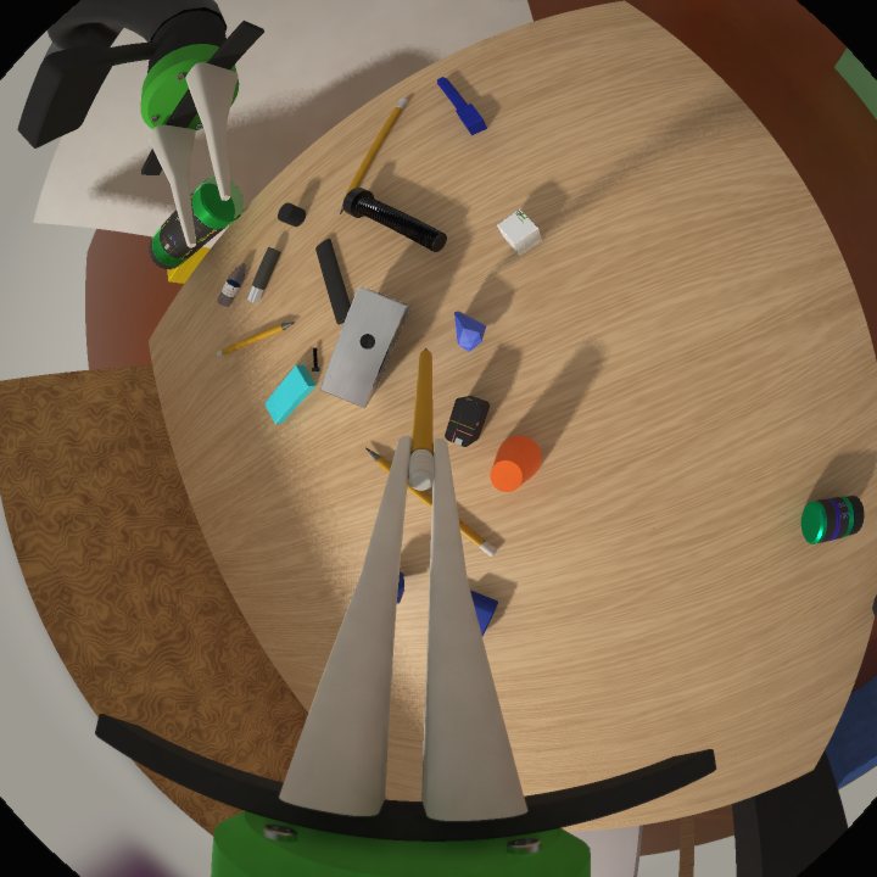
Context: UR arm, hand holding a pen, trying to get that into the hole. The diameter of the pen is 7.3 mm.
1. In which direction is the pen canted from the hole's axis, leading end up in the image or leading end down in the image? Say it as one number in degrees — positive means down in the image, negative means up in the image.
-10
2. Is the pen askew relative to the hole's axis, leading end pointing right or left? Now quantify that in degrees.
0°
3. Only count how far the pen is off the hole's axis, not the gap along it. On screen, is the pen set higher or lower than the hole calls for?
lower
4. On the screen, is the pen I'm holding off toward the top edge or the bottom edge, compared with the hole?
bottom
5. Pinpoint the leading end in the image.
(426, 348)
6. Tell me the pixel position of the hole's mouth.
(367, 341)
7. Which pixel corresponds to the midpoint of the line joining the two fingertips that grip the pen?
(423, 441)
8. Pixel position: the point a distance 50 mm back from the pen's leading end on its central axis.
(424, 378)
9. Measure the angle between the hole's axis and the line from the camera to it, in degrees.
12°
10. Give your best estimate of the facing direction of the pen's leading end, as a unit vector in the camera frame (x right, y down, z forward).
[-0.02, -0.52, 0.85]
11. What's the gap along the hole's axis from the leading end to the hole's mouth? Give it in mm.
Hard to tell when looking along the axis: roughly 0 to 19 mm. A side view would settle it.
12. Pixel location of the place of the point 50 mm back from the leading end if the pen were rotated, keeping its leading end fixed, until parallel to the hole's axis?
(424, 360)
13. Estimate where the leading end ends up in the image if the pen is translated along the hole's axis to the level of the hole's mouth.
(426, 347)
